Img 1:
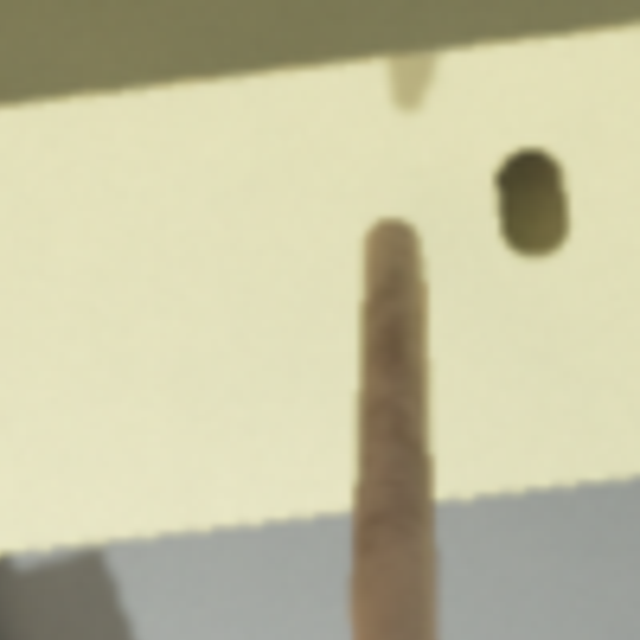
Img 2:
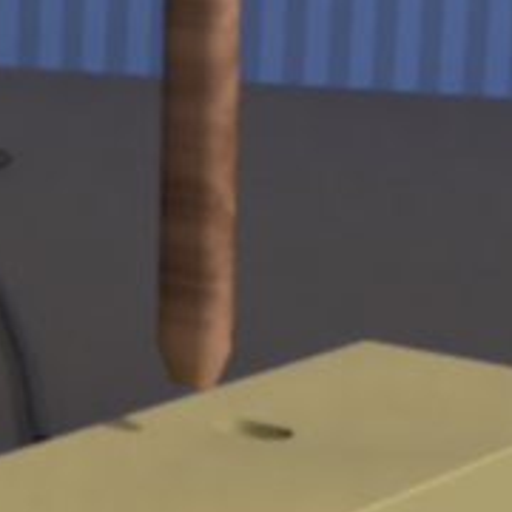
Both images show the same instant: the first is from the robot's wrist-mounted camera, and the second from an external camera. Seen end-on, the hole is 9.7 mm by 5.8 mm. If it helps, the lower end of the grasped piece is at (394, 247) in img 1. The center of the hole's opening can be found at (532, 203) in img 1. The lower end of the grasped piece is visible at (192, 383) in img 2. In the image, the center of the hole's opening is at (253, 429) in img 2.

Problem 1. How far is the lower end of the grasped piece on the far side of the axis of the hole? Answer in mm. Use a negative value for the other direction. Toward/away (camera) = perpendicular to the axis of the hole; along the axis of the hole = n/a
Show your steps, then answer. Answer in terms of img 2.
Img 2: leading end at (192, 383), hole at (253, 429)
Img 1: leading end at (394, 247), hole at (532, 203)
Let g be the gap along the axis, d the offset away from img 2's camera, and s the offset to the right in img 2
s ≈ -6.8 mm
In img 2 it looks 4.5 mm out along the axis: 0.97 g + 0.25 d = 4.5
In img 1 it looks -11.2 mm across the axis (right is positive): 0.9 d + 0.43 s = -11.2
Solving: g = 7.0 mm, d = -9.2 mm
Answer: -9.2
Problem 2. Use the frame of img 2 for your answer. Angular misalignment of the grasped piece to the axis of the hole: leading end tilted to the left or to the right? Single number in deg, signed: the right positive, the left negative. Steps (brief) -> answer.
Leading end at (192, 383)
30 mm back along its center line: (198, 104)
If it were straight, that would be at (205, 103)
The difference has a component of 6.4 px to the left
At about 9.63 px/mm, that's 6.4 / 9.63 = 0.7 mm
Its back end leans asin(0.7 / 30) = 1° that way, so its leading end points to the right
Answer: 1
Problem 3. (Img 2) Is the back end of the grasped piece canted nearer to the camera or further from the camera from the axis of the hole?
Nearer
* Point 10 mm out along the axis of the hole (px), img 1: (545, 253)
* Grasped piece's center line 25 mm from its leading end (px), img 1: (395, 396)
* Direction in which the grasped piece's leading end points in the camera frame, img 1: [0.03, -0.27, 0.96]
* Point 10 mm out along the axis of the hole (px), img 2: (257, 340)
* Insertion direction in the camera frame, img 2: [-0.05, 0.98, 0.18]
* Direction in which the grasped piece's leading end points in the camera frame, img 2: [-0.02, 0.98, 0.21]
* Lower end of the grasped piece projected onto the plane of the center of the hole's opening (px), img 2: (189, 448)
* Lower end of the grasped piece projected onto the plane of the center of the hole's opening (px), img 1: (391, 213)
